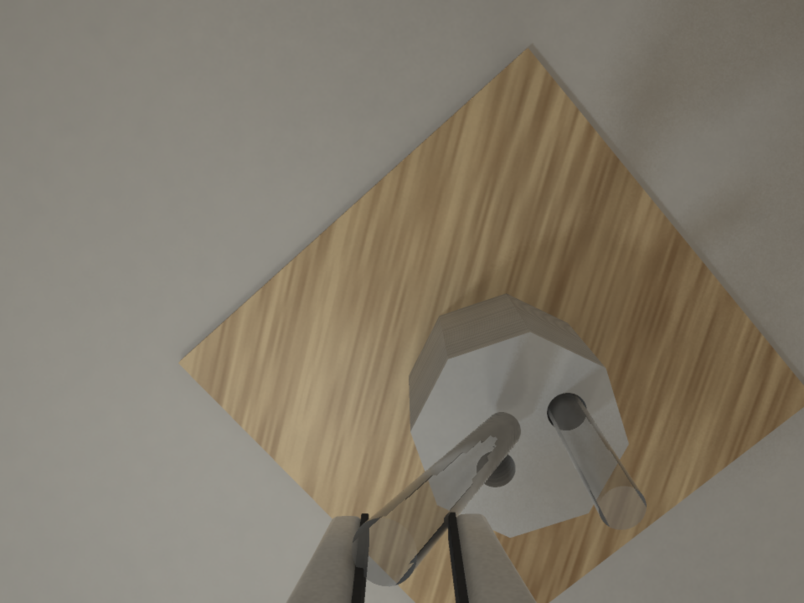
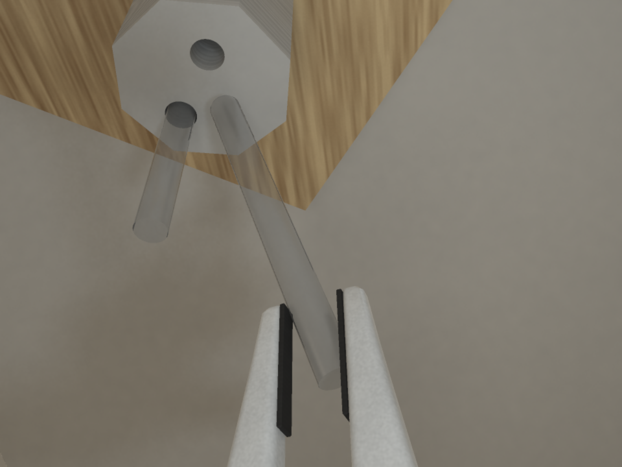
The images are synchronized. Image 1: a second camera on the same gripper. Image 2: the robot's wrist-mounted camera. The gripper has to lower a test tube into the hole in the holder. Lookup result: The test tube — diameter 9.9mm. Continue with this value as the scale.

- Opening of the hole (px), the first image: (496, 469)
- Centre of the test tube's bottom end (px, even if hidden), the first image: (502, 429)
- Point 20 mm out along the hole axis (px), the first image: (505, 501)
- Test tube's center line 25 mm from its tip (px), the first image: (485, 447)
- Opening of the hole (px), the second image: (207, 55)
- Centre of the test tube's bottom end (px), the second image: (224, 106)
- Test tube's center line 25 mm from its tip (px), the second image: (244, 155)
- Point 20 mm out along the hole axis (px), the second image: (199, 88)
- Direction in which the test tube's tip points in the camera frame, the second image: [-0.34, -0.72, 0.61]
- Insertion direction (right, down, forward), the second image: [0.00, -0.71, 0.71]
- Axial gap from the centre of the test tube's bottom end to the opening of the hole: 8 mm
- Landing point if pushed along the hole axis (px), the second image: (226, 93)
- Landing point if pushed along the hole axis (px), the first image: (499, 419)

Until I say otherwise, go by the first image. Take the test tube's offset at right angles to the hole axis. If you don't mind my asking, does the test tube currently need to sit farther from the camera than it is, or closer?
farther

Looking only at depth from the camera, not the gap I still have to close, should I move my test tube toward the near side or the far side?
Toward the far side.

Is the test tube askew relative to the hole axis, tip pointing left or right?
Right

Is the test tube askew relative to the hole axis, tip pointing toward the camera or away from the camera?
Away

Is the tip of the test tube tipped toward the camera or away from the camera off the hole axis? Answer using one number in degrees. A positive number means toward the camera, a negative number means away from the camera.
-16.0

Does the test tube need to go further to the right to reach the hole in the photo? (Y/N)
N
